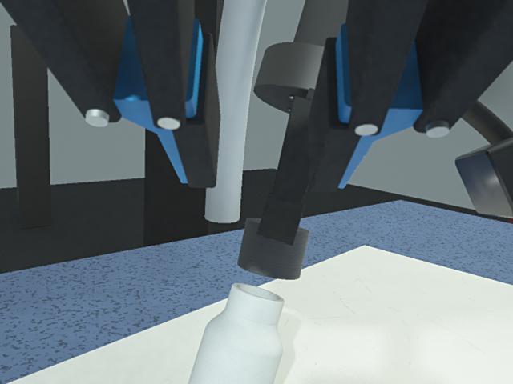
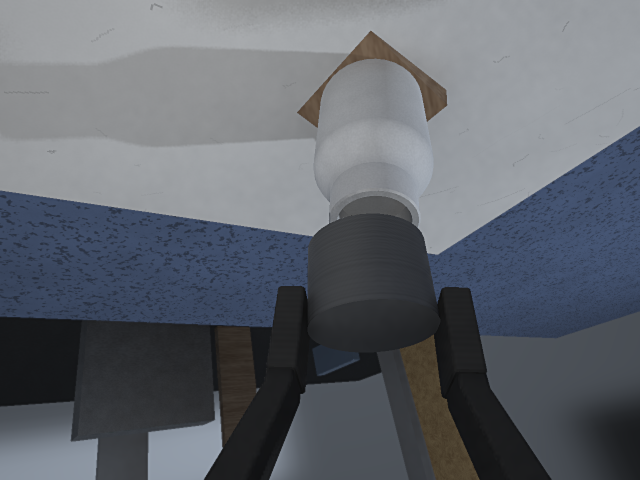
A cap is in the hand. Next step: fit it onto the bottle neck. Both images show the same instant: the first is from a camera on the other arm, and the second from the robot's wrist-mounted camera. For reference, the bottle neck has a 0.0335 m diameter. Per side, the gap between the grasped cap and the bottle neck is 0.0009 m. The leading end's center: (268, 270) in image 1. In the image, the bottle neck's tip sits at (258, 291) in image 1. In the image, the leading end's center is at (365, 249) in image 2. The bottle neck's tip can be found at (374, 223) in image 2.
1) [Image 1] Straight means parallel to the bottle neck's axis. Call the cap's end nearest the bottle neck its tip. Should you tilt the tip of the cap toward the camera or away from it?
toward
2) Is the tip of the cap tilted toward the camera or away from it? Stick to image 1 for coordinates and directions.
away
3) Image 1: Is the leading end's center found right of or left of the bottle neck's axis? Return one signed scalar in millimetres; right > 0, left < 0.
+1.7
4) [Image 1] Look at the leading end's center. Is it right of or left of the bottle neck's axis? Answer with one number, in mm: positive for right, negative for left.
+1.7
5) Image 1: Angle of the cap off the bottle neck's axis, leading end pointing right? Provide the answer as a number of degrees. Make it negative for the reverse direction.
+5
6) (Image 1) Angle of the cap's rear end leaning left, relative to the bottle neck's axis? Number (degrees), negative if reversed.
+5
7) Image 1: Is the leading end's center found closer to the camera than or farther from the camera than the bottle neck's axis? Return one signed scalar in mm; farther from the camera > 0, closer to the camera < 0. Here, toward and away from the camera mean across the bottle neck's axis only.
+3.3
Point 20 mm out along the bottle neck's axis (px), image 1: (268, 260)
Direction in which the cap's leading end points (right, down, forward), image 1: [-0.21, 0.98, 0.04]
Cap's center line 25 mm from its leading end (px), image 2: (372, 317)
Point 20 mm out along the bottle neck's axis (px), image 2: (375, 267)
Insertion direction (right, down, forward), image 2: [0.06, -0.77, 0.64]
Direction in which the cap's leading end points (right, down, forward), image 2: [-0.02, -0.82, 0.57]
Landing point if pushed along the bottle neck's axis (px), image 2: (365, 220)
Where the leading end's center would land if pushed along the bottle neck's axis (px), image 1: (261, 291)
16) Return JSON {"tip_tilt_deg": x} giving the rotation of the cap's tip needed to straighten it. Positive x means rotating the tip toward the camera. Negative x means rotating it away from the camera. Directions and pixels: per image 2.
{"tip_tilt_deg": -5}
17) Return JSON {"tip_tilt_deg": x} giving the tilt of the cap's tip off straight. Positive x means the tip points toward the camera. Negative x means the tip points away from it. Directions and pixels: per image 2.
{"tip_tilt_deg": 5}
